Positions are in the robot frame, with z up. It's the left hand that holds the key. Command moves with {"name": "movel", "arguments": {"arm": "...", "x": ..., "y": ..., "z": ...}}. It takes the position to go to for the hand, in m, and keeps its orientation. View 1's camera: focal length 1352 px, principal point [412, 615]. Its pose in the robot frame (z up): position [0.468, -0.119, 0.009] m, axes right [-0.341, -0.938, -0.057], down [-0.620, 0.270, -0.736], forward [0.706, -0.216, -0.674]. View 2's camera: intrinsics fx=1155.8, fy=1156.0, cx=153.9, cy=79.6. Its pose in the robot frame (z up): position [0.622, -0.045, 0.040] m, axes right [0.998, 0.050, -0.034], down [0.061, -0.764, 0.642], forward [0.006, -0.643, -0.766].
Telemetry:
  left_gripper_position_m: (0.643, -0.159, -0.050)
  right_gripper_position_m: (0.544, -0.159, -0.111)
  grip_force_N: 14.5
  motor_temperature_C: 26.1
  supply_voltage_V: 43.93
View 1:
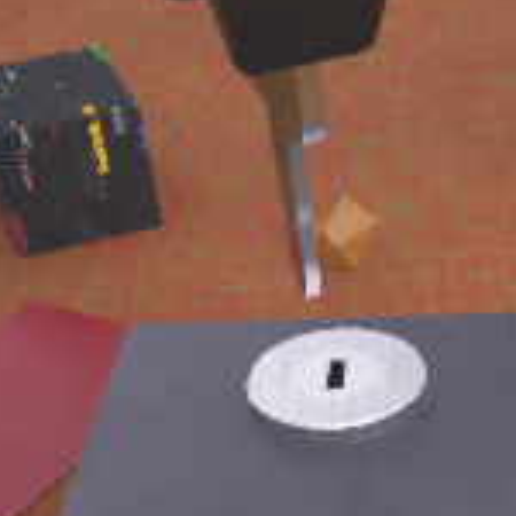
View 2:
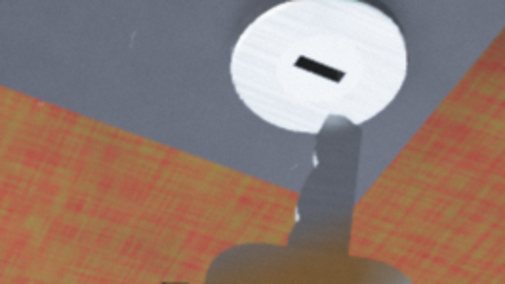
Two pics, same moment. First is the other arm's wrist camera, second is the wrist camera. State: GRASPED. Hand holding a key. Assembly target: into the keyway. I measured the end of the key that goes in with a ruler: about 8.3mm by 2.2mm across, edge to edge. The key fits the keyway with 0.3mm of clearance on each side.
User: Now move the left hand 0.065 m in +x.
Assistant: {"name": "movel", "arguments": {"arm": "left", "x": 0.708, "y": -0.159, "z": -0.050}}
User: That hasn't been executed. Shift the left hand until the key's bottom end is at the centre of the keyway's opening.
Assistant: {"name": "movel", "arguments": {"arm": "left", "x": 0.642, "y": -0.161, "z": -0.065}}
